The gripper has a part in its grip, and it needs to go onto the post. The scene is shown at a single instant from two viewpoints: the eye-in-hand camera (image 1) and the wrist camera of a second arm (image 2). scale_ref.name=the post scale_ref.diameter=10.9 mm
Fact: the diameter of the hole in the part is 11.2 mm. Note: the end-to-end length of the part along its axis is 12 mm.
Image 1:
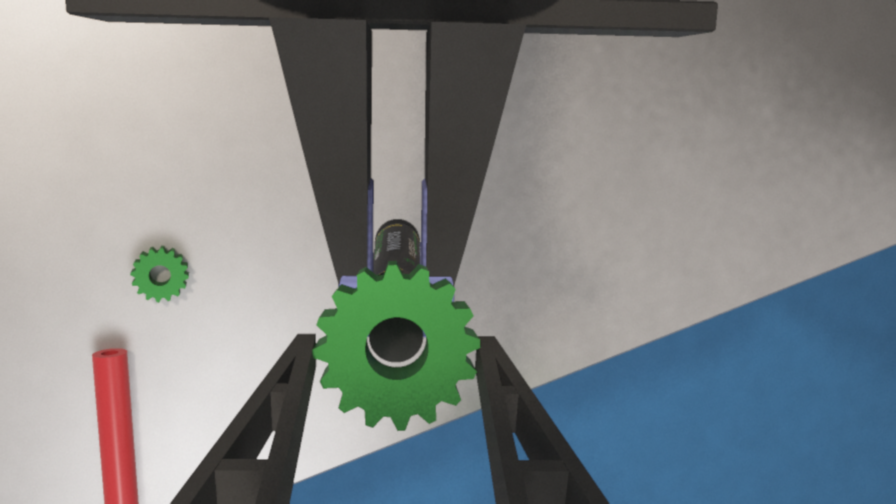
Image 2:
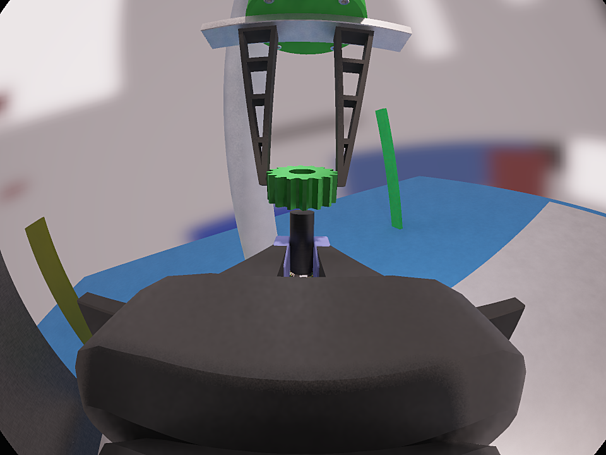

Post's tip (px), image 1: (396, 336)
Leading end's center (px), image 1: (396, 337)
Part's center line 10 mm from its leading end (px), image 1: (396, 346)
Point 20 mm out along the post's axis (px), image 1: (395, 374)
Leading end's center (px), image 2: (302, 198)
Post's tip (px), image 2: (302, 211)
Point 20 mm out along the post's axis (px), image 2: (302, 166)
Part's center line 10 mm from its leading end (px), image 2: (302, 175)
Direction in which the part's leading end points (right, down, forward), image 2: [-0.01, 0.91, 0.40]
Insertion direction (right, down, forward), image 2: [-0.02, 0.97, 0.25]
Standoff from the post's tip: 6.3 mm
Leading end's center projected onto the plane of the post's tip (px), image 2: (301, 212)
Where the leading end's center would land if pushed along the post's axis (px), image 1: (396, 327)
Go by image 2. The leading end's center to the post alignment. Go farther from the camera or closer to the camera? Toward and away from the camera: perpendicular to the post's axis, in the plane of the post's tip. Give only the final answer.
Farther
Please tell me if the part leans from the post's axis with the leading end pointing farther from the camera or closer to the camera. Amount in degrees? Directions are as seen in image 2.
Farther, 10°
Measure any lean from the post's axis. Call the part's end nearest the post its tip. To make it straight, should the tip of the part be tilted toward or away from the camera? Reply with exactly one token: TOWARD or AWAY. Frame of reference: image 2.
TOWARD
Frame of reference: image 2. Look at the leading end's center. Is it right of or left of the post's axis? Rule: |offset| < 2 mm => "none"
none
